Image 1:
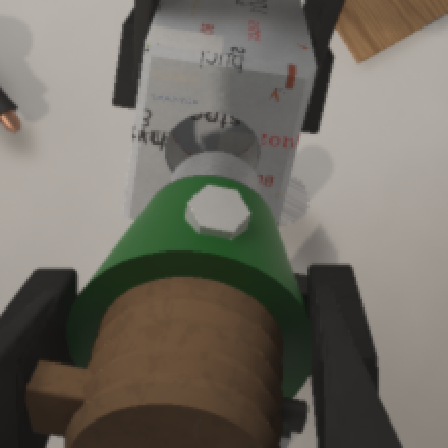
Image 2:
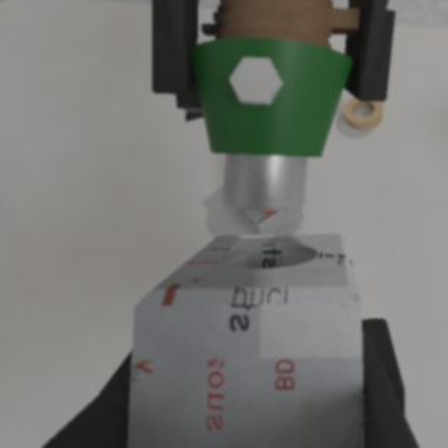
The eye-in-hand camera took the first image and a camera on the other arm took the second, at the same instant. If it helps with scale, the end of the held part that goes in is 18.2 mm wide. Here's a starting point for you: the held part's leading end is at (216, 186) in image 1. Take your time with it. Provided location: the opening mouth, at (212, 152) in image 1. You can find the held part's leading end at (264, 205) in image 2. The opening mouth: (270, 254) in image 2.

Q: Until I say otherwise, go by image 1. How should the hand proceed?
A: Tilt the held part's tail end 3° right, pivoting on its tip. Move the held part 1 mm left. Then guide it straight in.
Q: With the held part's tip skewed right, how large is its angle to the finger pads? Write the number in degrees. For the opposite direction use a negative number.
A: 2
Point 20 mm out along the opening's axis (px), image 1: (205, 223)
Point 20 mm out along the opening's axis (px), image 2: (270, 160)
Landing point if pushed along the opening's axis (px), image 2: (263, 255)
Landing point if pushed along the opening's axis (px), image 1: (218, 153)
